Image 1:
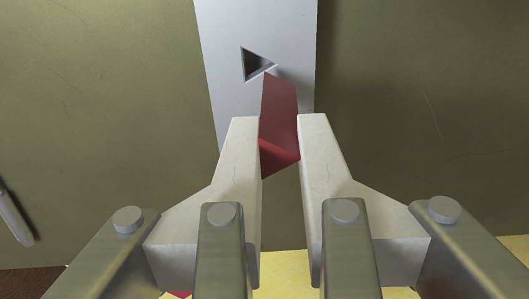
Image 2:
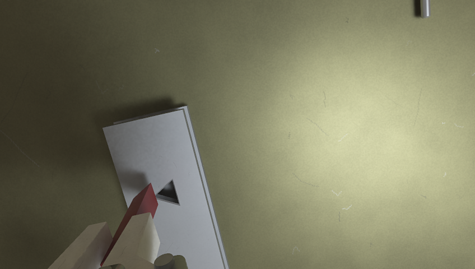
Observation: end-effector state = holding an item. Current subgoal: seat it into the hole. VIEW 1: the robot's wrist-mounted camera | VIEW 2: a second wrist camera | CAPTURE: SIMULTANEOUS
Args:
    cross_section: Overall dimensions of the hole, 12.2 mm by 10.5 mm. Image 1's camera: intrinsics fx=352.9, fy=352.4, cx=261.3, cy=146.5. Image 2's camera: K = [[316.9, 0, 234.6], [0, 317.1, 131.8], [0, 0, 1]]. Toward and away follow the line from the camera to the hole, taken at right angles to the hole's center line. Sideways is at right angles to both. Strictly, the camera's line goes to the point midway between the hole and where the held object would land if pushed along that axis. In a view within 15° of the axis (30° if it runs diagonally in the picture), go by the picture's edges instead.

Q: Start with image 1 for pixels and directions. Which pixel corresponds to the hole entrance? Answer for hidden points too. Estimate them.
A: (254, 65)

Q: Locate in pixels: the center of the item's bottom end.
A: (275, 87)

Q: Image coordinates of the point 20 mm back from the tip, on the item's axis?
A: (274, 114)

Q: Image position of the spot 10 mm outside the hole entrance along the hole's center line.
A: (252, 79)

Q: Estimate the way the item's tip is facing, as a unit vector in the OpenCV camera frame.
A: [0.04, -0.52, 0.86]

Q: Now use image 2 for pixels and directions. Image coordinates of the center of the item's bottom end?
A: (147, 195)

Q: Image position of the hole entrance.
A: (168, 194)

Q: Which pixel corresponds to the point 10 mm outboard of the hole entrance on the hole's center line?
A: (163, 203)

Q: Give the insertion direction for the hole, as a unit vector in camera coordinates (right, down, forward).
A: [-0.02, -0.20, 0.98]

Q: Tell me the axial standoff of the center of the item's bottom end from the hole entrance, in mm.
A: 7.4

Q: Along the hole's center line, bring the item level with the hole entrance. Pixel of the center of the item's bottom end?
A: (151, 188)

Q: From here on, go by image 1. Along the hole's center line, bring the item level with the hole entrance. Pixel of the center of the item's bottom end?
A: (275, 76)

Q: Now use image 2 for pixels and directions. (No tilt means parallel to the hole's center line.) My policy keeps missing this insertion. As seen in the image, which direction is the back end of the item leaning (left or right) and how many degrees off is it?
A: Right, 4 degrees

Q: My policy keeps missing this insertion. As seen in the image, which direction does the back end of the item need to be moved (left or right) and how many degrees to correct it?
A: Left, 4 degrees

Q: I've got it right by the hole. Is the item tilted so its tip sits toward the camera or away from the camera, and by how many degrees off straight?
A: Tip toward the camera, 5°

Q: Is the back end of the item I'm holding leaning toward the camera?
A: No.

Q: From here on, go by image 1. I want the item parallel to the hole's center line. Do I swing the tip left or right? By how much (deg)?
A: 1° left
